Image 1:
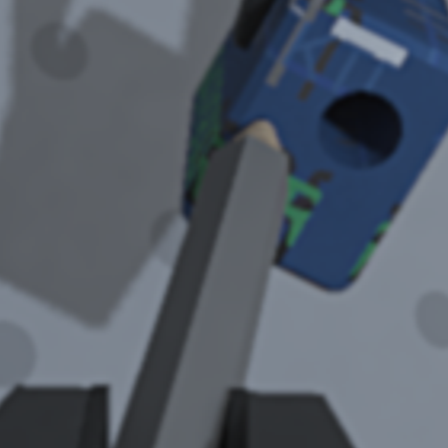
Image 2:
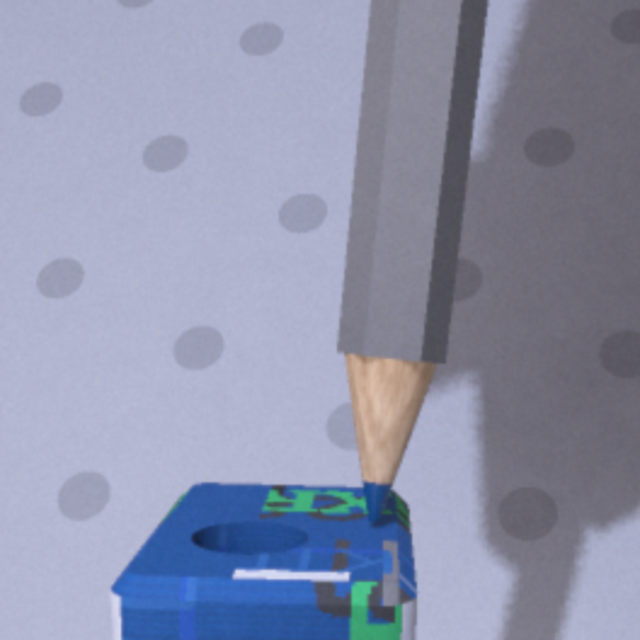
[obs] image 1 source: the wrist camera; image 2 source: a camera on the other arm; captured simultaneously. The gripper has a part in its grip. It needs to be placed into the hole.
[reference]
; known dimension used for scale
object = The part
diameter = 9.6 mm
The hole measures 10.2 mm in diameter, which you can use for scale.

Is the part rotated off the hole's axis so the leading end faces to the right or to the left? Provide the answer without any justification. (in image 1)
Right

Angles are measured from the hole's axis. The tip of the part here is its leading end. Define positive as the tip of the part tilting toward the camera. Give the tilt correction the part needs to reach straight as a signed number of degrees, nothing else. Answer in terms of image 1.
-2

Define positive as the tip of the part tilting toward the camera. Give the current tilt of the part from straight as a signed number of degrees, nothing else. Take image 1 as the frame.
2

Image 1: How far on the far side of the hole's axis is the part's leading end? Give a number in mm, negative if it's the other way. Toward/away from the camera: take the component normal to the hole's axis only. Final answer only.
-2
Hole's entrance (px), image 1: (360, 130)
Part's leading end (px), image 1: (265, 119)
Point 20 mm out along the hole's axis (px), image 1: (370, 198)
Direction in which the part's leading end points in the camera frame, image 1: [0.13, -0.37, 0.92]
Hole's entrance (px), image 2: (250, 537)
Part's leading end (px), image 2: (373, 520)
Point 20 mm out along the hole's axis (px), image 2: (247, 300)
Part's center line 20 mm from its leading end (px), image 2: (398, 294)
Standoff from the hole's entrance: 1 mm
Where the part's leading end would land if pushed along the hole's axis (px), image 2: (373, 528)
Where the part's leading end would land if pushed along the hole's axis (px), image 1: (265, 117)
